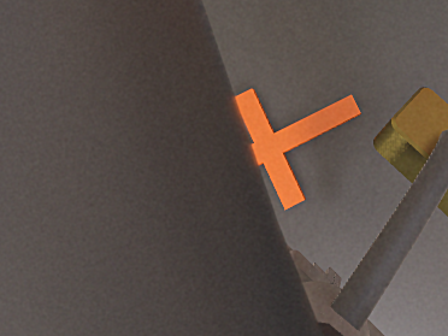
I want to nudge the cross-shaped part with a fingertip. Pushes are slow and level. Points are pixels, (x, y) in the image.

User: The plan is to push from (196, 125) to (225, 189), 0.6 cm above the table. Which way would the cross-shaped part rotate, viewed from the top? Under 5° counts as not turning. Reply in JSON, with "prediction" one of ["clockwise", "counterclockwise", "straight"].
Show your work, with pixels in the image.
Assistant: In the image, it goes mostly down.
The center of mass is at (269, 148).
The push's line passes left of the center of mass.
Pushing down, left of the center of mass, turns it counterclockwise.
Answer: {"prediction": "counterclockwise"}
